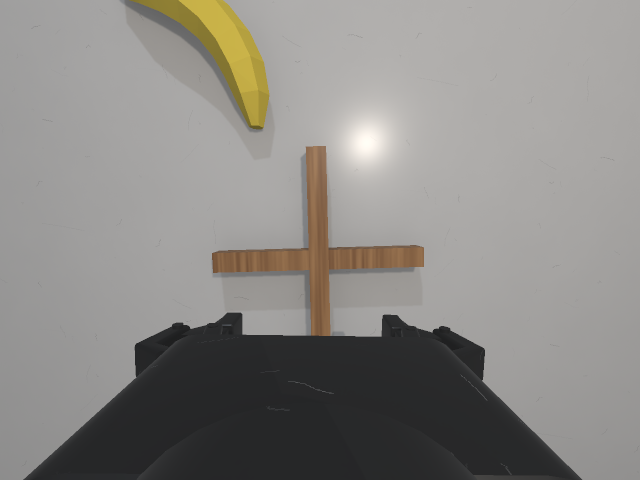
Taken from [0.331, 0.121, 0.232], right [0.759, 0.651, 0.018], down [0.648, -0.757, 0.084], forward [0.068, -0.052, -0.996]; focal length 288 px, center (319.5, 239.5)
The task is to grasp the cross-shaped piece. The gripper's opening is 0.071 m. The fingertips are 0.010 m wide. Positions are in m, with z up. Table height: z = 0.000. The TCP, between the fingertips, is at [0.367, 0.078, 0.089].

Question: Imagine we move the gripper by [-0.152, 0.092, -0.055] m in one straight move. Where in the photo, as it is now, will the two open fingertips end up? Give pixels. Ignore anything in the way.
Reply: [172, 40] and [282, 44]

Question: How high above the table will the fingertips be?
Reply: 0.034 m

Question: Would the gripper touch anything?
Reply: No

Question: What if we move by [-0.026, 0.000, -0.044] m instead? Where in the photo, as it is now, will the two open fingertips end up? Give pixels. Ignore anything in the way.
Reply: [228, 274] and [336, 276]

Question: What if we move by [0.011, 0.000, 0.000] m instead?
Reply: [259, 338] and [397, 340]

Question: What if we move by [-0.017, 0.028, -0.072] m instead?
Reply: [272, 245] and [367, 247]

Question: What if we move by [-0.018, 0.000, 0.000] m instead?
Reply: [214, 302] and [355, 304]

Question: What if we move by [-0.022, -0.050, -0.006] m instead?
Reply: [153, 363] and [286, 365]

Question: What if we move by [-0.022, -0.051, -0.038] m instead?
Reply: [180, 340] and [291, 341]

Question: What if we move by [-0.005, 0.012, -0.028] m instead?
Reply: [260, 287] and [377, 289]

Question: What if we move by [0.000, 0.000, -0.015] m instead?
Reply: [249, 314] and [375, 316]
